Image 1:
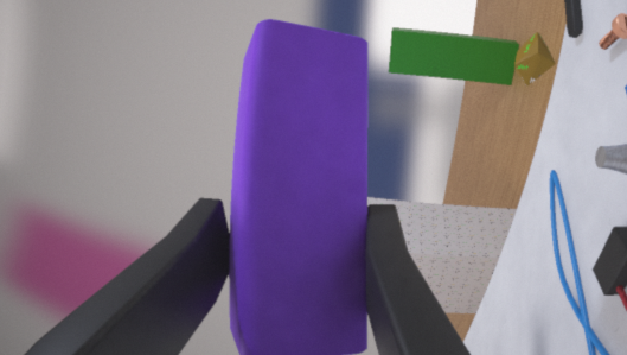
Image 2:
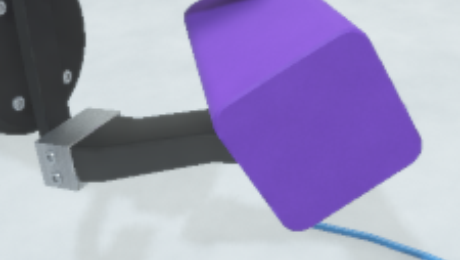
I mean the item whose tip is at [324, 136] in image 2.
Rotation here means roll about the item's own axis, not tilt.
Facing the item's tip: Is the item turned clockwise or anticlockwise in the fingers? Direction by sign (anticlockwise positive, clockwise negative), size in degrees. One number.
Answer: 26.3
